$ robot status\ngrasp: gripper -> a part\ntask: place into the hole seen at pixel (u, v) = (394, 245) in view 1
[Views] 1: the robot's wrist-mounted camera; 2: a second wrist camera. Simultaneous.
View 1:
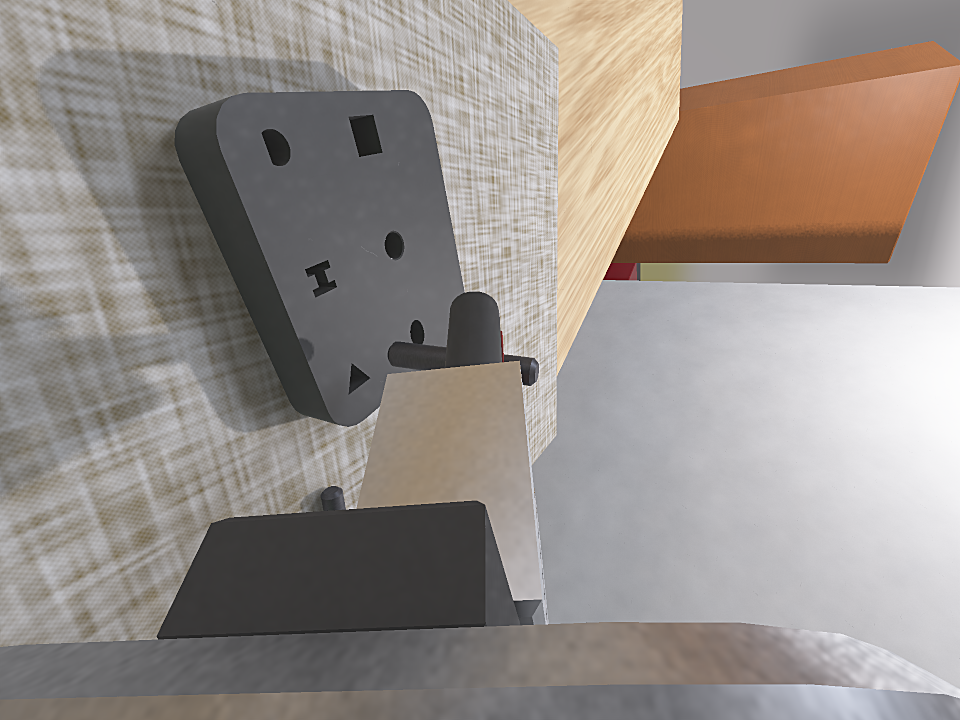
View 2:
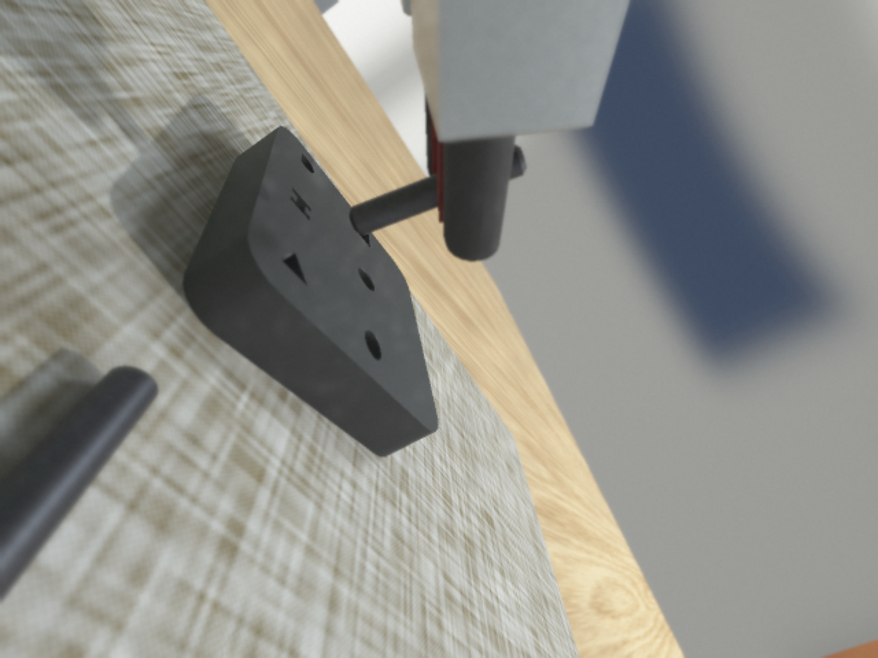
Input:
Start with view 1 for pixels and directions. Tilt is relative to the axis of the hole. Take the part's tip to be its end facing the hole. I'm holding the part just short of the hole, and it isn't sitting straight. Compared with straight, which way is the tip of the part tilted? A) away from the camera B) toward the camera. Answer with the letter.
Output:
B

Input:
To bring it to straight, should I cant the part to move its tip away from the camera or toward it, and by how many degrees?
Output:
Tip away from the camera, 11.0°

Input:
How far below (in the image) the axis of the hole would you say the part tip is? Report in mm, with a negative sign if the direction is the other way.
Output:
29.2

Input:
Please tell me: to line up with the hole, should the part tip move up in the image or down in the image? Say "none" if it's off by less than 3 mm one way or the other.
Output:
Up

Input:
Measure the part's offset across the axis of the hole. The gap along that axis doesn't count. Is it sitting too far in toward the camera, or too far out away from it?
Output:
Too far in toward the camera

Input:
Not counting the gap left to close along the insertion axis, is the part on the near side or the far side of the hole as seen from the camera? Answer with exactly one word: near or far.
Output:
near

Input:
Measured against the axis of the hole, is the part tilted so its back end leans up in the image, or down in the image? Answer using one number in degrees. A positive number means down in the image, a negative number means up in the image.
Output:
1.4

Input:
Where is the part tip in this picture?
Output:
(392,353)

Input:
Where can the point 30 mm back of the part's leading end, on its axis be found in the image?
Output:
(504,368)

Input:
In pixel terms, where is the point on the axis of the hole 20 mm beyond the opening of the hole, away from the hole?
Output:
(451,244)

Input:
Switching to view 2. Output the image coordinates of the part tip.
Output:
(353,222)

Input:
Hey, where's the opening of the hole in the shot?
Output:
(366,278)

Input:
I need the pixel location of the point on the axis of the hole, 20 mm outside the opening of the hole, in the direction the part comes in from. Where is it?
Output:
(424,243)

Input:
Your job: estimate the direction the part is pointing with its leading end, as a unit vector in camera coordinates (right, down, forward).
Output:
[-0.94, 0.31, 0.17]

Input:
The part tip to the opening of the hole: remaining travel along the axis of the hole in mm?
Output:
13.3 mm

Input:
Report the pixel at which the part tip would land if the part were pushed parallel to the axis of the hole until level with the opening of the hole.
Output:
(304,254)

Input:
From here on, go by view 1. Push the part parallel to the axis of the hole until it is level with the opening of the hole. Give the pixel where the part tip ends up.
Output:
(355,348)

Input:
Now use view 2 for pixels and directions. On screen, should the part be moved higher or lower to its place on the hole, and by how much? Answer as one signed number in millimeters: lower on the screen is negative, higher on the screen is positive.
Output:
-13.1 mm
